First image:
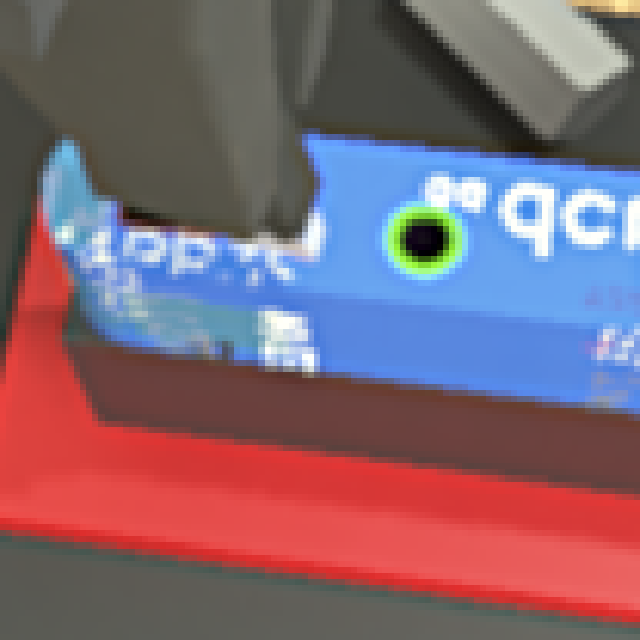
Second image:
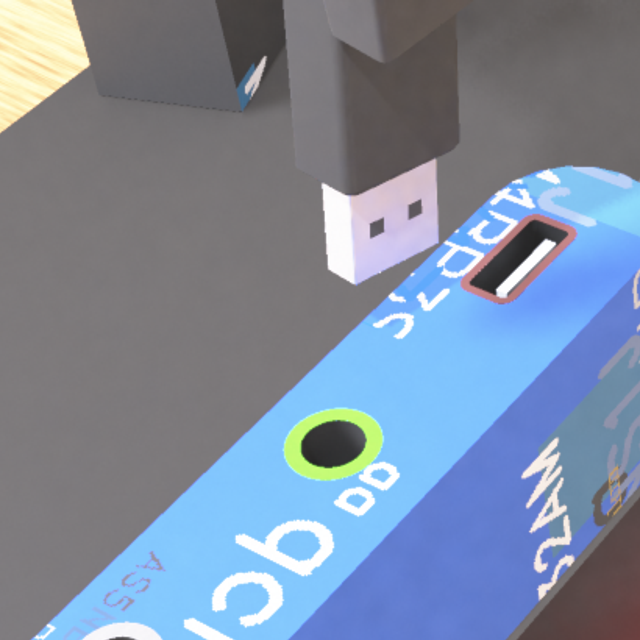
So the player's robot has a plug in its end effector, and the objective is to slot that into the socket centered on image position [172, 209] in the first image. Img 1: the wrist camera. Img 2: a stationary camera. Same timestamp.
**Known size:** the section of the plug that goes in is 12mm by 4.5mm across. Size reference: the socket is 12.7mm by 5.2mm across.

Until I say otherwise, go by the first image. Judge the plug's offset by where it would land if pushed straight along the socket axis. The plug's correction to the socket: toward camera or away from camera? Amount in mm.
Away from camera, 10 mm.

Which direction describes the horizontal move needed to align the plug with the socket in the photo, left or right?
Left

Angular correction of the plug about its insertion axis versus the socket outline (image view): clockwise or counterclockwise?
counterclockwise

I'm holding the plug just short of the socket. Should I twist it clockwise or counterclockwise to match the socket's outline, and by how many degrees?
Counterclockwise, 9.7 degrees.

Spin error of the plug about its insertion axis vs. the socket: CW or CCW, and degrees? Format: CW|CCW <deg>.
CW 9.7

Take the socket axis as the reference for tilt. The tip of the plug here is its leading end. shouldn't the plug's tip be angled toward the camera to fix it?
no

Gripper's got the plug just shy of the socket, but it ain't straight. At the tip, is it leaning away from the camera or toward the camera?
Toward

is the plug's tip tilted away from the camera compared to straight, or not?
no

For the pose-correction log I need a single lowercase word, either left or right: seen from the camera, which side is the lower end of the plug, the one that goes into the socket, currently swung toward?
right

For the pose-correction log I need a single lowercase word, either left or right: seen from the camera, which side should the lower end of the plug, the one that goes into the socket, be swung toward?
left

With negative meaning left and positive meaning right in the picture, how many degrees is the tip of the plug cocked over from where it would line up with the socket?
9.9°
